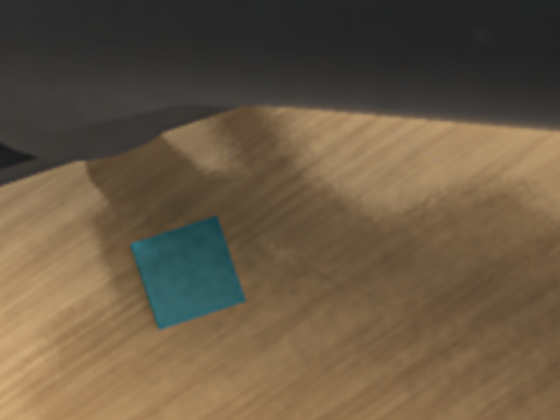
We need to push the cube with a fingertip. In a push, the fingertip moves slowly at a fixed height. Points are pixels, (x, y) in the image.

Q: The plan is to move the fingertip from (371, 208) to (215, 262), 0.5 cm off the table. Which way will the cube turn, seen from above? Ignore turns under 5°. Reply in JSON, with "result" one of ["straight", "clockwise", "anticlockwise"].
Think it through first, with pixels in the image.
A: In the image, it goes mostly left.
The center of mass is at (186, 273).
The push's line passes through the center of mass.
Pushing left, through the center of mass, slides it with almost no turn.
Answer: {"result": "straight"}
